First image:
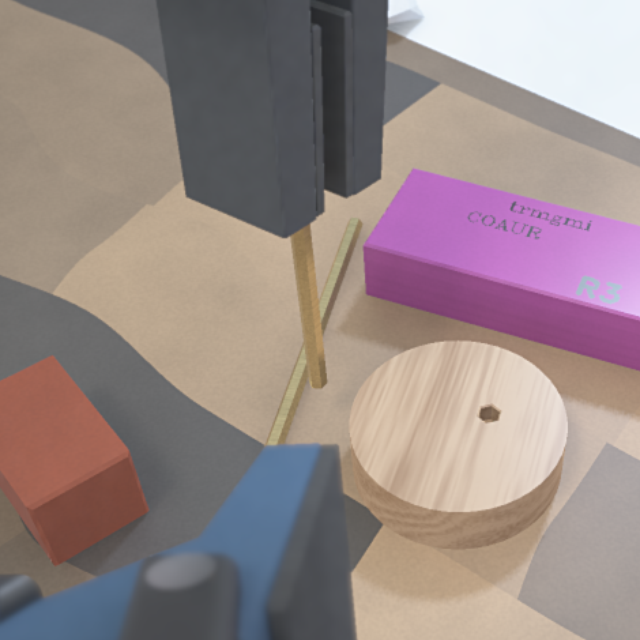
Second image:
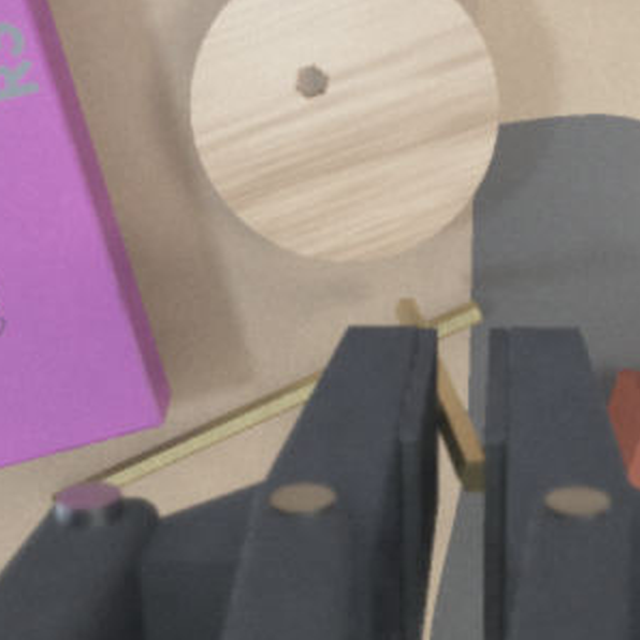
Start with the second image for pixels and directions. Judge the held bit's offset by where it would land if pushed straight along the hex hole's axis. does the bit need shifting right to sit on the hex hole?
no
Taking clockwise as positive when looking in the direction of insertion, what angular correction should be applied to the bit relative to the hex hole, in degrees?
-19.0°
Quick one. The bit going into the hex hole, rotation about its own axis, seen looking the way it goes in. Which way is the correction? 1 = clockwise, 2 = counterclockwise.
2
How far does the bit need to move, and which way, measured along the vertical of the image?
33.1 mm toward the top
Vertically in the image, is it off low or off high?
Low
